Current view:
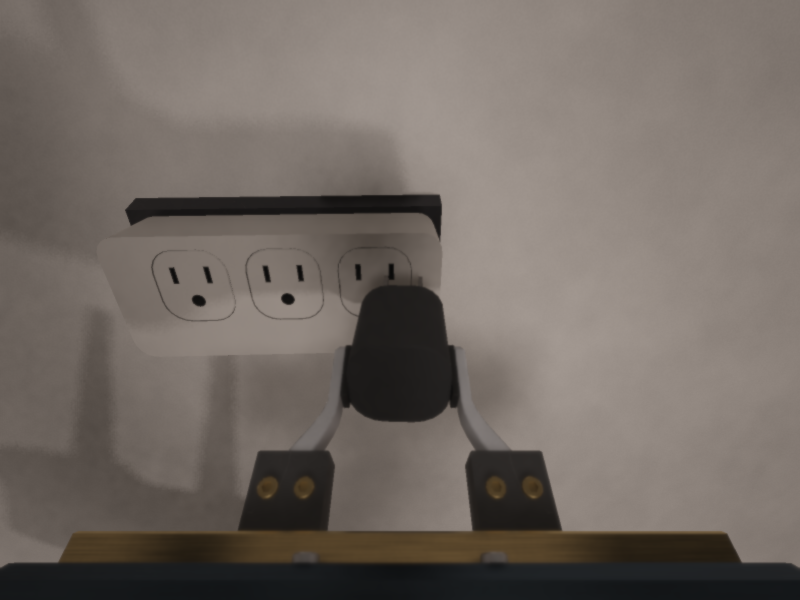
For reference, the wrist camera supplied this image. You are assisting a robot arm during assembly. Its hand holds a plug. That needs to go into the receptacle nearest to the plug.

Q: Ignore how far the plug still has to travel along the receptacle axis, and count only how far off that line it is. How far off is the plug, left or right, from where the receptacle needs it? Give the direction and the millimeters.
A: 10.7 mm right

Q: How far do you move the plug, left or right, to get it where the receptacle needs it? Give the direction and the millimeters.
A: 10.7 mm left

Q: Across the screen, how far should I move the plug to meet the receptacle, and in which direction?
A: 10.7 mm to the left

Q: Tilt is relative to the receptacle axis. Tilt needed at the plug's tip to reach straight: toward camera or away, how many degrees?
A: Away, 2.1°

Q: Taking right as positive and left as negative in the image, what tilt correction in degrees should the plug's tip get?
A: -3.4°

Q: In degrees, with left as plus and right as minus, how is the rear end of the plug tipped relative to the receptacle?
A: +3.4°

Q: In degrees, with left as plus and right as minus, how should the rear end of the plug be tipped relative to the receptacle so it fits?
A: -3.4°

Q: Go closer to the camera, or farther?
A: Closer.
